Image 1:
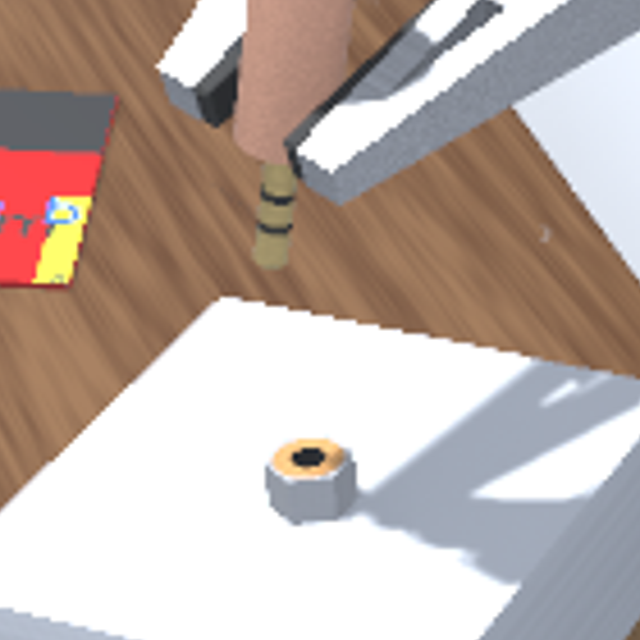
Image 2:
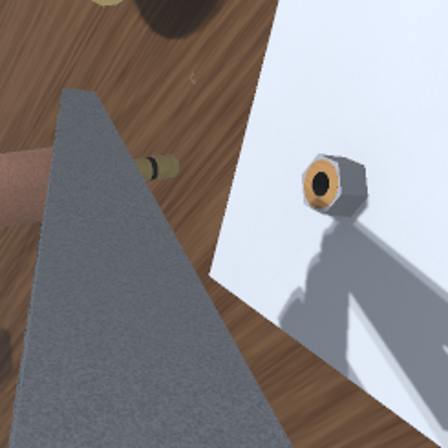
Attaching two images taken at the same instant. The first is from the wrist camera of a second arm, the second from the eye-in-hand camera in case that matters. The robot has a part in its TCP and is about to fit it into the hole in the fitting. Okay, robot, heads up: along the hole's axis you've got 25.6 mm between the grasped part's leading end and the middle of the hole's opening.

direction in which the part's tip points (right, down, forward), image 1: [-0.14, 0.69, 0.71]
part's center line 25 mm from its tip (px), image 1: (296, 35)
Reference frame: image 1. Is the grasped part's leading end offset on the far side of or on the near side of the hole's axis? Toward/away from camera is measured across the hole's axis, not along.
near side
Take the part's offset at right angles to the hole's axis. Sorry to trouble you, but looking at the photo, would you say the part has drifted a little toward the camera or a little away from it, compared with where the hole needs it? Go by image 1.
toward
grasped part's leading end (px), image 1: (270, 263)
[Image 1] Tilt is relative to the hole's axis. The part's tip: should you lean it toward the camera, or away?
toward
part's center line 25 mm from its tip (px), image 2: (27, 186)
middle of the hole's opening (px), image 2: (320, 184)
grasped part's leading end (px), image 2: (175, 165)
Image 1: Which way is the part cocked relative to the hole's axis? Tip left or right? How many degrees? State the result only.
left, 11.6°
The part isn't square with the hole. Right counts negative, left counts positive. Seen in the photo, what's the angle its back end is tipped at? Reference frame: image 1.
-11.6°
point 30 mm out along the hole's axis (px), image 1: (281, 206)
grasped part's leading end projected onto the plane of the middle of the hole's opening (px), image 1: (294, 476)
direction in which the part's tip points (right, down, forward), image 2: [0.90, -0.12, 0.43]
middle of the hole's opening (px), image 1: (308, 458)
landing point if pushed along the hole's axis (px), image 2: (305, 178)
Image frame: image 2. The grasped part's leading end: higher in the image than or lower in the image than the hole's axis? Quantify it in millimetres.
higher, 0.7 mm
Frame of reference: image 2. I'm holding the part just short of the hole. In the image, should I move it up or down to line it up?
down
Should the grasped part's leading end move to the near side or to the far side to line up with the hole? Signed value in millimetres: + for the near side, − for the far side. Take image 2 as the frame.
3.8
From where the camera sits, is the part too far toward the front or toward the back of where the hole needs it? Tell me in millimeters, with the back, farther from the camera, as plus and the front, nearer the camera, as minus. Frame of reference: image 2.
+3.8 mm
